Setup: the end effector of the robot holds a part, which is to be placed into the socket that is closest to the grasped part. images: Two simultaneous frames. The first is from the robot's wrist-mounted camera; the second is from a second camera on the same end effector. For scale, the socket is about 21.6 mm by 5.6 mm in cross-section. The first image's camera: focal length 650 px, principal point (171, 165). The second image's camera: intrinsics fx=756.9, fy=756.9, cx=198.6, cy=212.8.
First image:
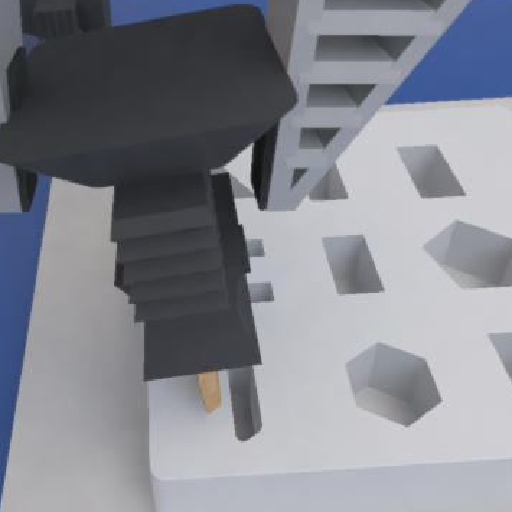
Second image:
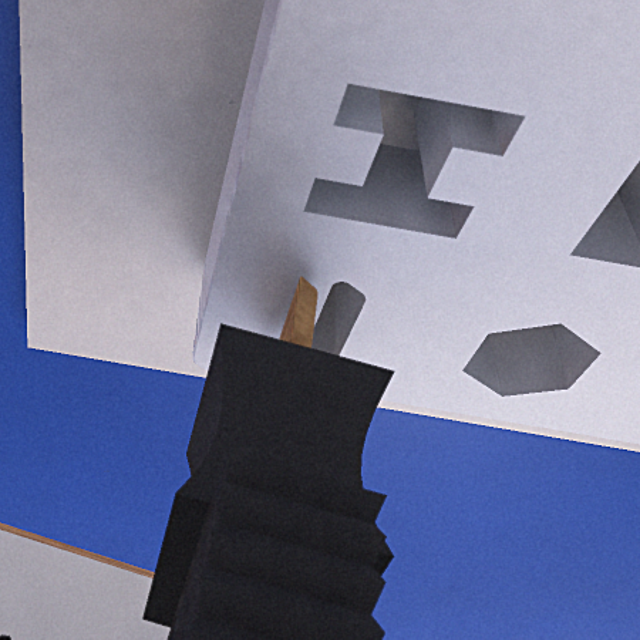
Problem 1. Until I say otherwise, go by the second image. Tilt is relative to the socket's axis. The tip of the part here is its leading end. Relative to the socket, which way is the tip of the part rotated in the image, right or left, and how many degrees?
Right, 5 degrees
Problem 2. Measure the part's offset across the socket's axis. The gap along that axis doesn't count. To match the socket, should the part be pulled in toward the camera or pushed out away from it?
Pushed out
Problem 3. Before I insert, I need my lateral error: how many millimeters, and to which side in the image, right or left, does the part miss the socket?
5.7 mm, left
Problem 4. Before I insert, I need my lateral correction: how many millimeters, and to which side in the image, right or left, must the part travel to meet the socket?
5.7 mm, right
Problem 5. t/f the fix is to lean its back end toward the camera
false
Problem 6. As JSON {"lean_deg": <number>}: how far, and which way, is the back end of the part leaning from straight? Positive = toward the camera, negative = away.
{"lean_deg": 8}
